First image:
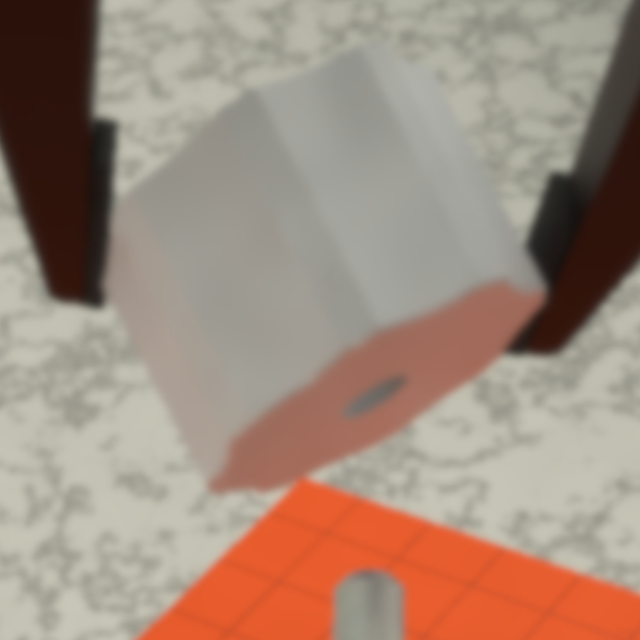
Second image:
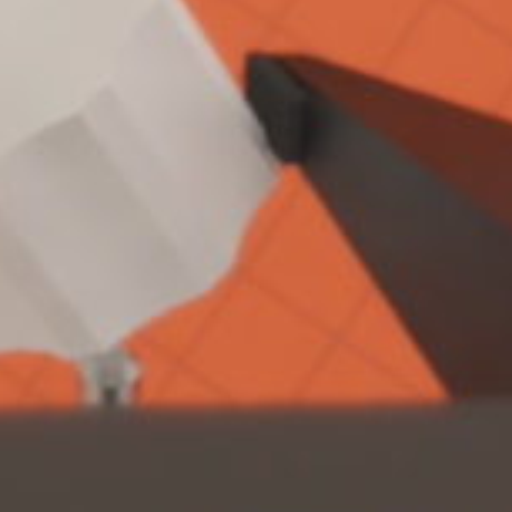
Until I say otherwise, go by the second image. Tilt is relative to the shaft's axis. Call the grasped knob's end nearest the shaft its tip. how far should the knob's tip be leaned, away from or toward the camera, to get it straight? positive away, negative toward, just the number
-4°
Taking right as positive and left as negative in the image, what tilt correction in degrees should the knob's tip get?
-29°
